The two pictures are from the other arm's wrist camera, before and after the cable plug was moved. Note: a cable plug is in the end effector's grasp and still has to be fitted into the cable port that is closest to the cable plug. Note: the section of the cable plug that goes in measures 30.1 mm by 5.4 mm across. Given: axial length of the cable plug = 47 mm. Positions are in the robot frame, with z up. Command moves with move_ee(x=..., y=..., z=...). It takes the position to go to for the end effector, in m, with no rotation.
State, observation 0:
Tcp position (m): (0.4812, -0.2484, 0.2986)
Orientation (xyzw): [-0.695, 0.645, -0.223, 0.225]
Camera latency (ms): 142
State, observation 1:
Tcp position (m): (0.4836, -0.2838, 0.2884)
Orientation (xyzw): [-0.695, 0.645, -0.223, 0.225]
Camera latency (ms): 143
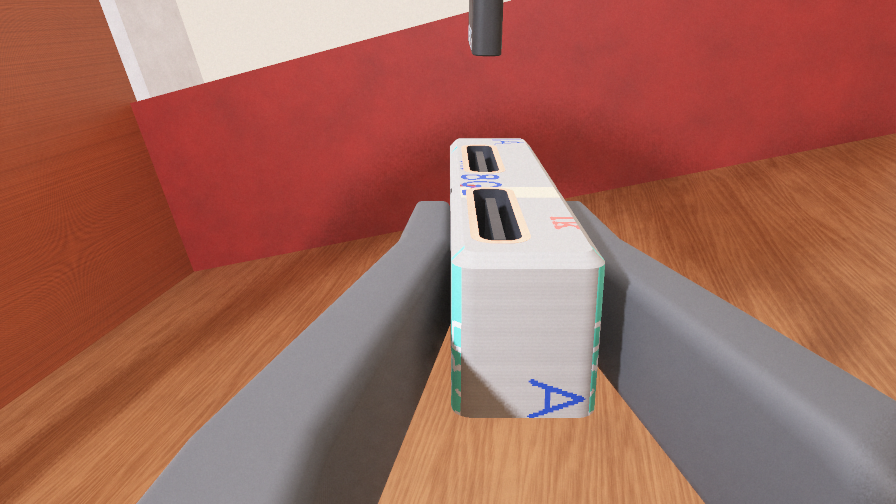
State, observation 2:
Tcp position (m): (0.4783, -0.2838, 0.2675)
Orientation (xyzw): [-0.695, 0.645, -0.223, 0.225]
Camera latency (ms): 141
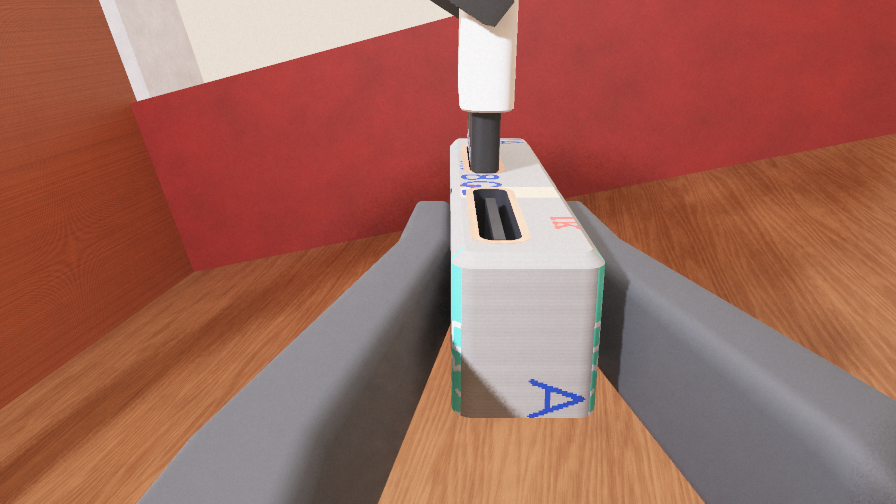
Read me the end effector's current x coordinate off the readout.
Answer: 0.4783
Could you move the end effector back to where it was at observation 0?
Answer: move_ee(x=0.4812, y=-0.2484, z=0.2986)
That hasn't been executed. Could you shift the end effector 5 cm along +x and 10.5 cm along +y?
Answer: move_ee(x=0.5283, y=-0.1788, z=0.2675)
